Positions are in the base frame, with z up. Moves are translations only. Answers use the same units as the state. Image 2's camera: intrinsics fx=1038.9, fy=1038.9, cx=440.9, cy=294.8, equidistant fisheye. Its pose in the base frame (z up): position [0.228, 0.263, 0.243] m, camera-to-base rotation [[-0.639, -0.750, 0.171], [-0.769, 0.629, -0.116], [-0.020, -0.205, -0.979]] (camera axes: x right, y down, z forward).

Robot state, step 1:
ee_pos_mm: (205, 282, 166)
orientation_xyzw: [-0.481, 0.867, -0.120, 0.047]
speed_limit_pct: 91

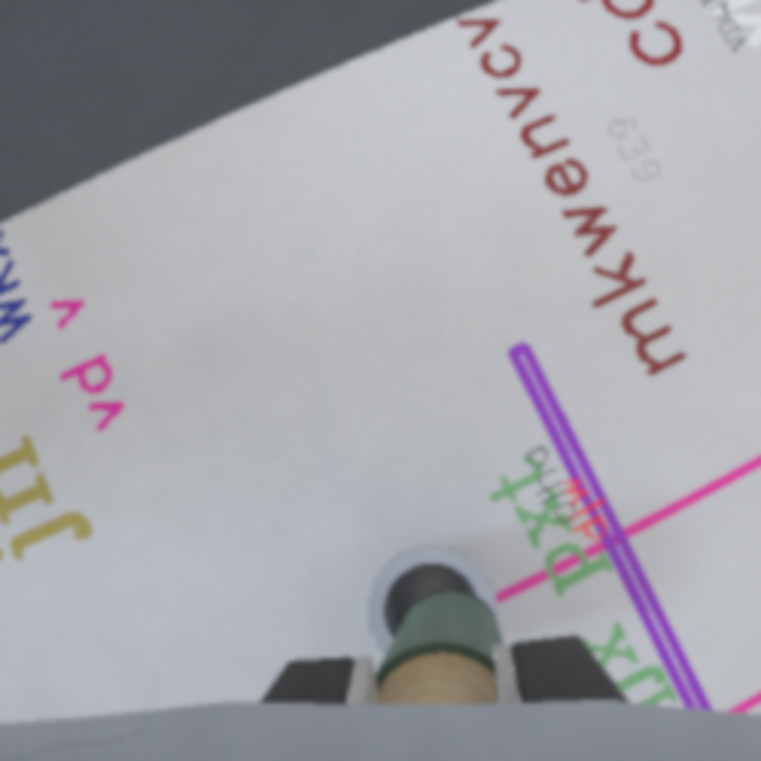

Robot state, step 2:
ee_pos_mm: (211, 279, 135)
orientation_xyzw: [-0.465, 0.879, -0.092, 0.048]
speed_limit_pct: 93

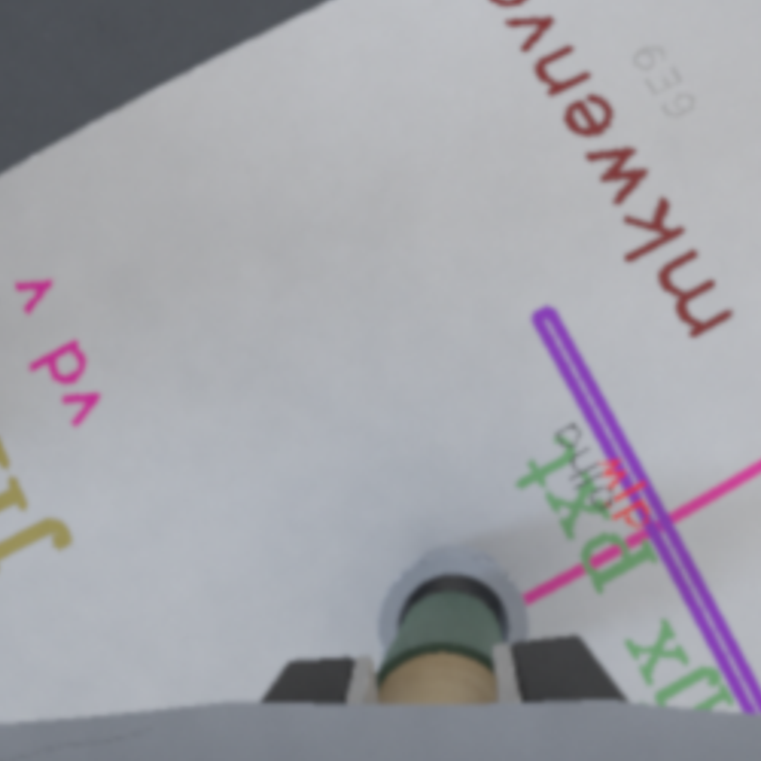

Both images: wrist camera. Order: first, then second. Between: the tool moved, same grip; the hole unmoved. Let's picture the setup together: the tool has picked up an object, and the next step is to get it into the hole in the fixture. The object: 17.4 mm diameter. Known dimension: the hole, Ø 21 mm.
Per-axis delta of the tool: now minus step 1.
(6, -3, -31)
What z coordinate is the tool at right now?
135
